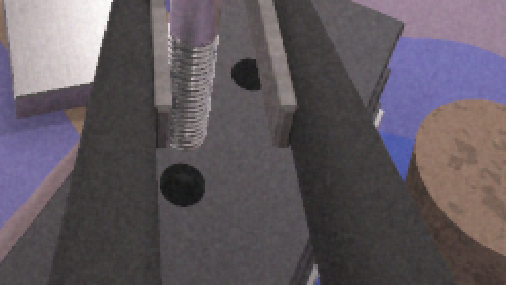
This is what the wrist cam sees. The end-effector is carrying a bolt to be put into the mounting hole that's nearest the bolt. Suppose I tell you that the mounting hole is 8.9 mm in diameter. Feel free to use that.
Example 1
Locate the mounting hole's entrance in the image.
(182, 184)
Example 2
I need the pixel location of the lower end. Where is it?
(183, 131)
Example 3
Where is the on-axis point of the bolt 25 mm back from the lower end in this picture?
(193, 29)
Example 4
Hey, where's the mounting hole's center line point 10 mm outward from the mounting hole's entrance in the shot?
(184, 152)
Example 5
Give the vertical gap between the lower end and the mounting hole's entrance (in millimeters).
20.8 mm
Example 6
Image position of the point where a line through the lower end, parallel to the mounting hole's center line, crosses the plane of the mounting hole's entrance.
(178, 200)
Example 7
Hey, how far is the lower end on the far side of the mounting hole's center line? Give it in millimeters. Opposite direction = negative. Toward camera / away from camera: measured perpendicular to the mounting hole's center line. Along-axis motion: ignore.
-3.3
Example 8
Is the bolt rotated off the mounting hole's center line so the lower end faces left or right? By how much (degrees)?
Left, 1 deg
